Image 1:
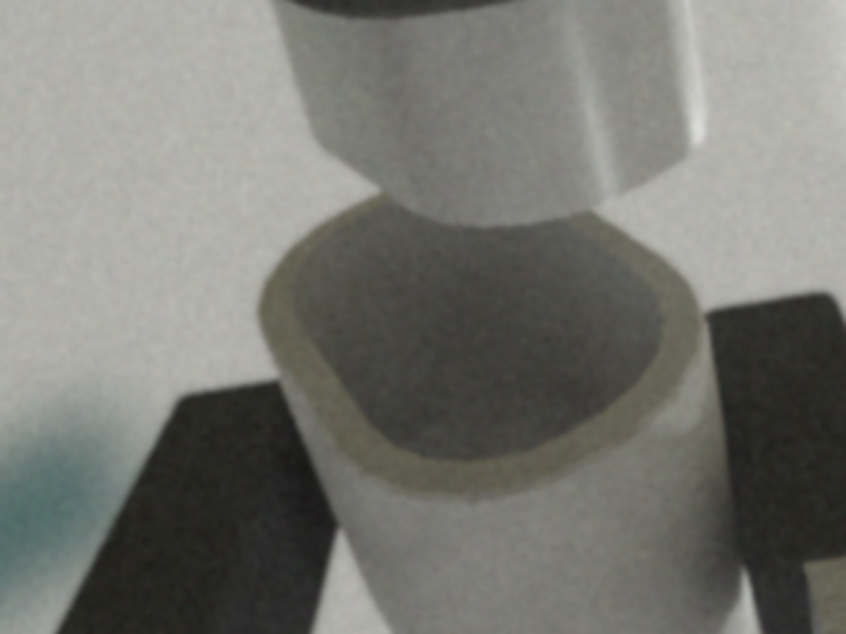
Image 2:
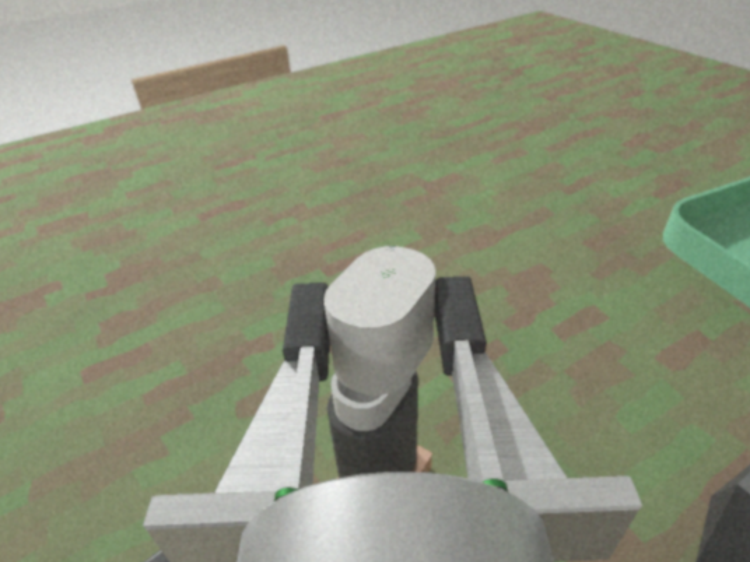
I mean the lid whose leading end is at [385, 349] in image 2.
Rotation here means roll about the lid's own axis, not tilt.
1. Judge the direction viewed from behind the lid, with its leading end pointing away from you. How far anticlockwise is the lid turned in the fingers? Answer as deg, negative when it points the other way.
-31.5
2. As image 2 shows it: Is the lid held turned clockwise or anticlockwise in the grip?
Clockwise
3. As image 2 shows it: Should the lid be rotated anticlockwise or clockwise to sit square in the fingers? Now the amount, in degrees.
Anticlockwise, 31.5°
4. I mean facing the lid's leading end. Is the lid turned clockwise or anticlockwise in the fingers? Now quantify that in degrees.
Anticlockwise, 31.5°
